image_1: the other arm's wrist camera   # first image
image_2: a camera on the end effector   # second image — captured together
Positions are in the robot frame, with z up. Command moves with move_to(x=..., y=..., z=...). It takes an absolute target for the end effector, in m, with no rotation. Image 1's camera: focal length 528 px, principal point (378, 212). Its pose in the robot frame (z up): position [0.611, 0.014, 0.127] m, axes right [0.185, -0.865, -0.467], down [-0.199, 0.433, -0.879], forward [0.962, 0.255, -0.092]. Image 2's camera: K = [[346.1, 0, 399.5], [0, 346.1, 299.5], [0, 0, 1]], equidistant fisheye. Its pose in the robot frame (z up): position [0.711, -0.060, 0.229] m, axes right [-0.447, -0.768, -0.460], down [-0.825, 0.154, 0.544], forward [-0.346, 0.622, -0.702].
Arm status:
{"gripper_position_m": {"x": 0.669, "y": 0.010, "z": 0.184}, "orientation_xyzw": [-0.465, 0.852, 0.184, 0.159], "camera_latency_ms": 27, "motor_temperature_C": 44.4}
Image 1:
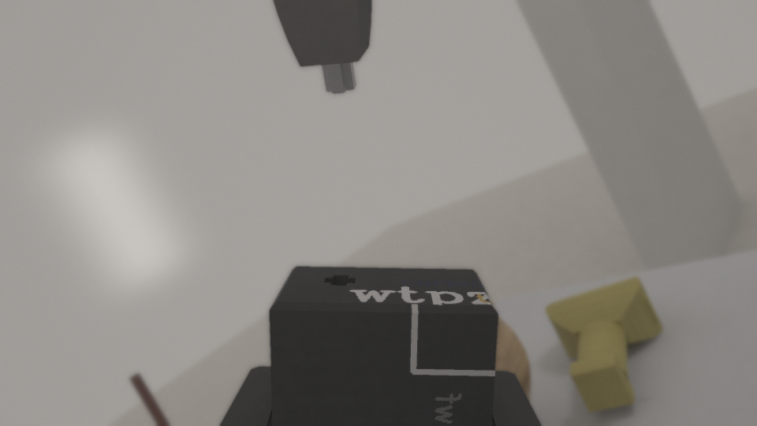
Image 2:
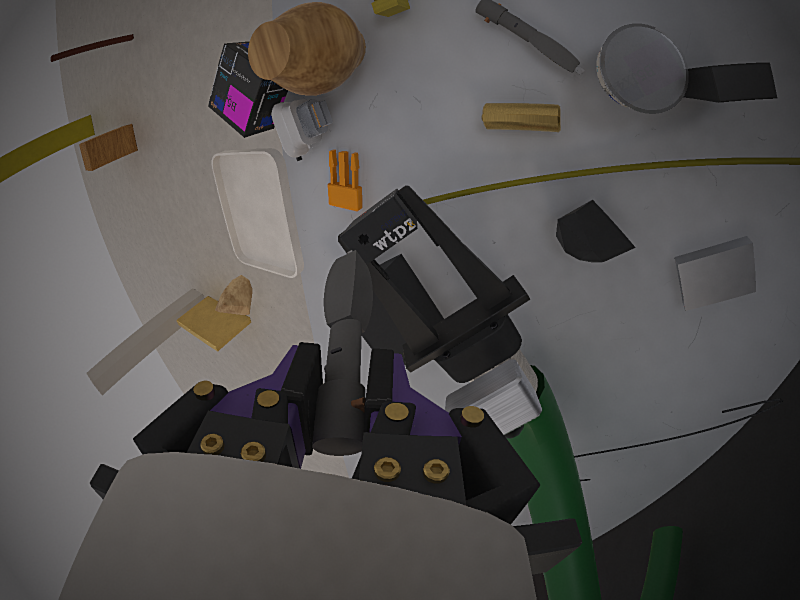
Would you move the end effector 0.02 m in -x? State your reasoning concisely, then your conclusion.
Now at {"x": 0.669, "y": 0.010, "z": 0.184}
Move by {"x": -0.020, "y": 0.000, "z": 0.000}
x: 0.669 - 0.020 = 0.649
y: 0.010 + 0.000 = 0.010
z: 0.184 + 0.000 = 0.184
Answer: move_to(x=0.649, y=0.010, z=0.184)

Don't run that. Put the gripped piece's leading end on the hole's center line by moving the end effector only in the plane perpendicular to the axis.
move_to(x=0.668, y=0.010, z=0.184)

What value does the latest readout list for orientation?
[-0.465, 0.852, 0.184, 0.159]
